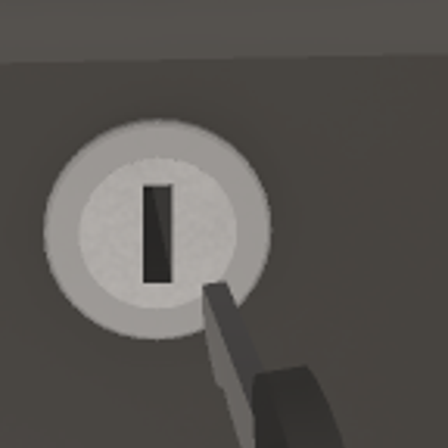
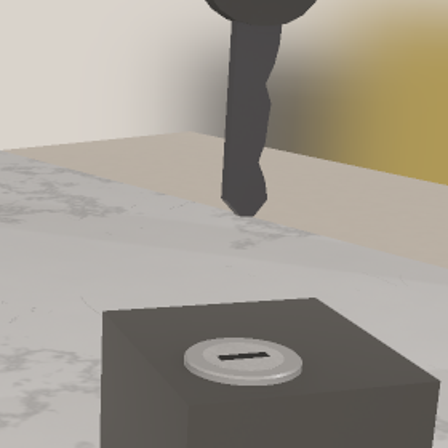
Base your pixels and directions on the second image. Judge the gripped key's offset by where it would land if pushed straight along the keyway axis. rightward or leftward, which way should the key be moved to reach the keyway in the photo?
rightward
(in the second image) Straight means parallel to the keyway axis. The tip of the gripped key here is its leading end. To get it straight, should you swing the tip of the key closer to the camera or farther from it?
farther
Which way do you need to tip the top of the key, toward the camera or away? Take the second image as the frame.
toward
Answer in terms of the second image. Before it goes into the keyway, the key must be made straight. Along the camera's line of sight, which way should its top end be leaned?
Toward the camera
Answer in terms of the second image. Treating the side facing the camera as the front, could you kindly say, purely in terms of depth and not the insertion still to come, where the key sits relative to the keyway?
Behind it
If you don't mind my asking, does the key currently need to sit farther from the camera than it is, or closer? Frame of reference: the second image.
closer
